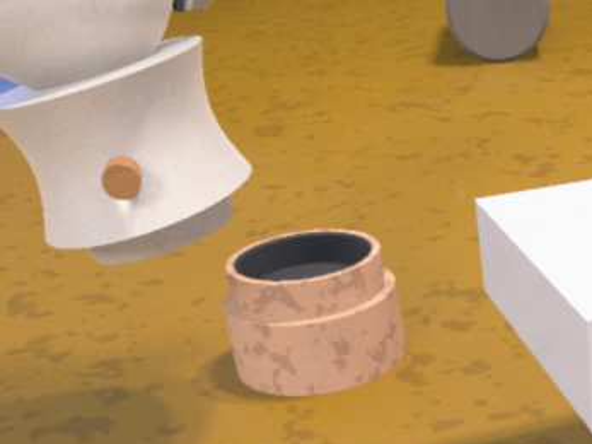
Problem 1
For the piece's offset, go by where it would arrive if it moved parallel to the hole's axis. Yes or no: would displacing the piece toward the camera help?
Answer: No
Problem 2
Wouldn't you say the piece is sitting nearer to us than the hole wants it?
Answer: Yes
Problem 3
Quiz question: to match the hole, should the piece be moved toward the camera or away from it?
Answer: Away from it
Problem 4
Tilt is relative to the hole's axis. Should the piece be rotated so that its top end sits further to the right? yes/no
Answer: yes
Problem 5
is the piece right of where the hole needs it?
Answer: no
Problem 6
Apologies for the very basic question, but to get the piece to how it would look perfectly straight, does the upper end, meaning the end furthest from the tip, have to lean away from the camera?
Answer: No
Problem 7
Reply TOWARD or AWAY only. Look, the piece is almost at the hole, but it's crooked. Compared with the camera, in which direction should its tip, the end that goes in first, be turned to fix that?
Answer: AWAY
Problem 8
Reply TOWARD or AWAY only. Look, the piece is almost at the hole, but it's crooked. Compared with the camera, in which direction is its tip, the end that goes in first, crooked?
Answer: TOWARD
